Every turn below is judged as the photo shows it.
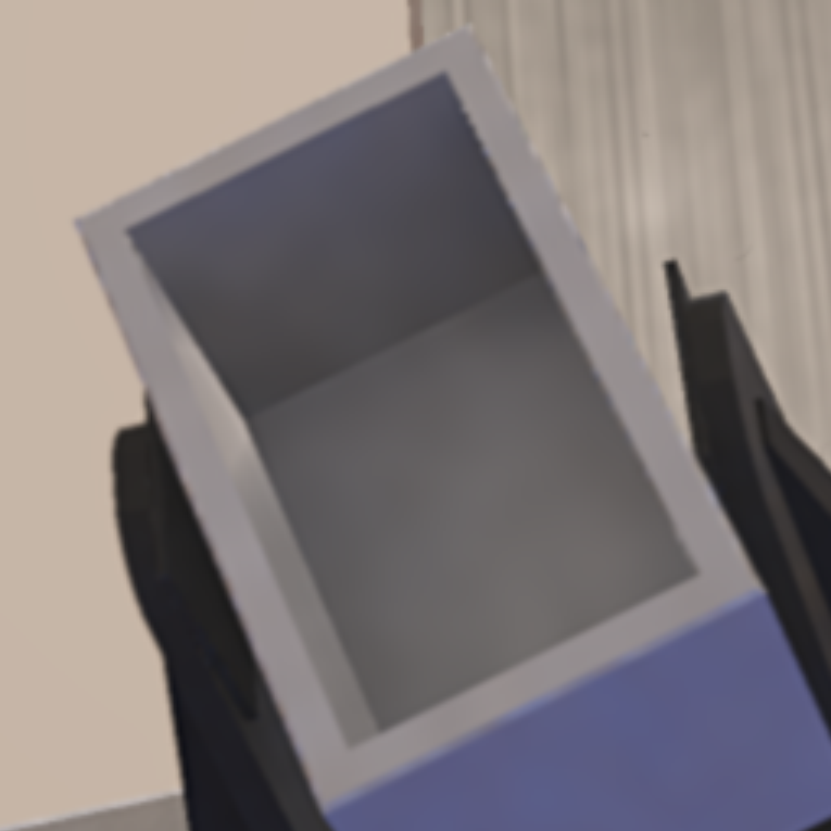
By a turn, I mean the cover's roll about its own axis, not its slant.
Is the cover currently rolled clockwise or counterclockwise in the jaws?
Counterclockwise
